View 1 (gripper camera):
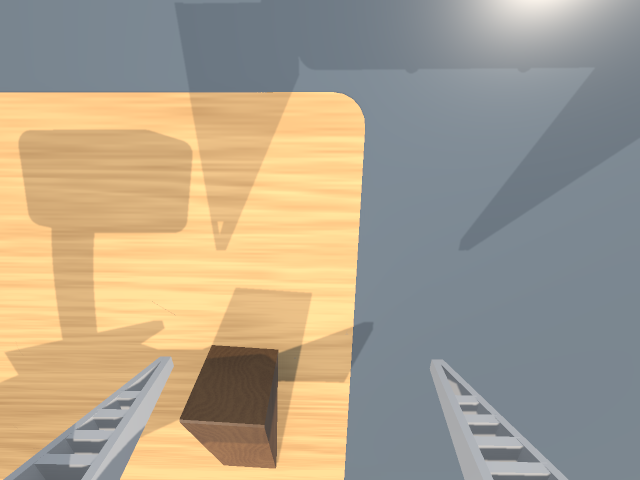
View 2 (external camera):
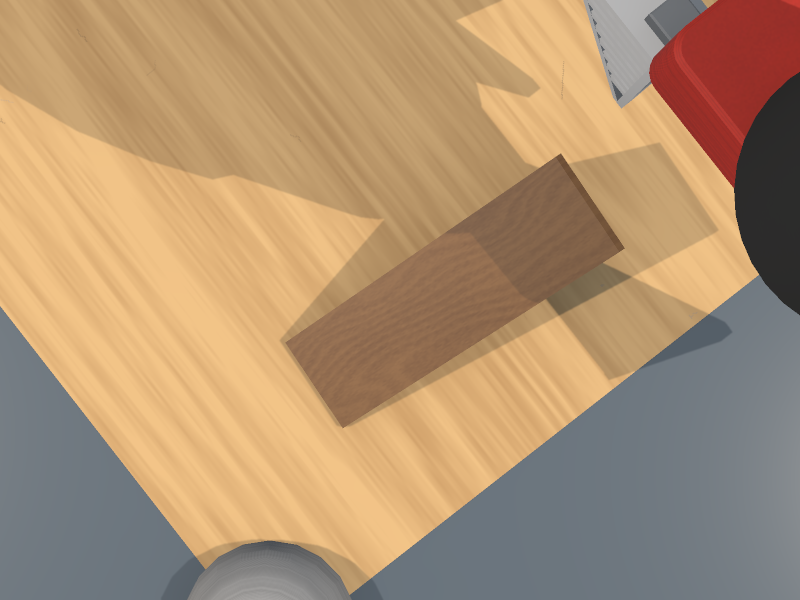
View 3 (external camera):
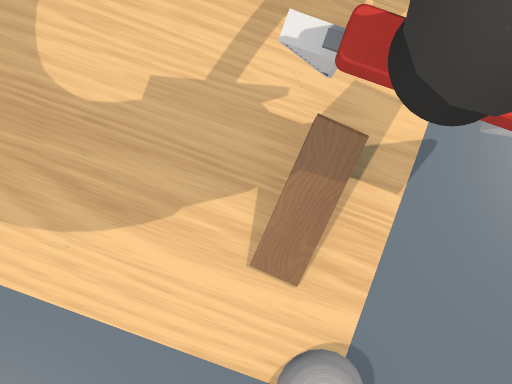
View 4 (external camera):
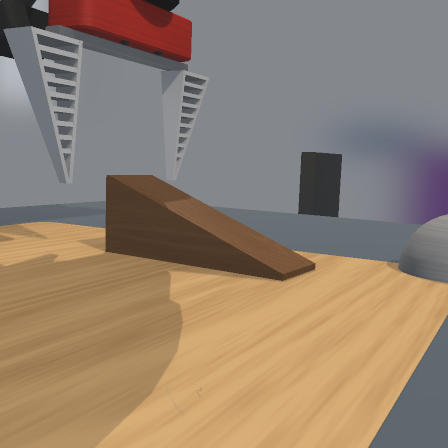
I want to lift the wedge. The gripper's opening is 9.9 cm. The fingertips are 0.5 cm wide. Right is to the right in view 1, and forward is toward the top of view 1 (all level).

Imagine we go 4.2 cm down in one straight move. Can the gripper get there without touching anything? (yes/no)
no
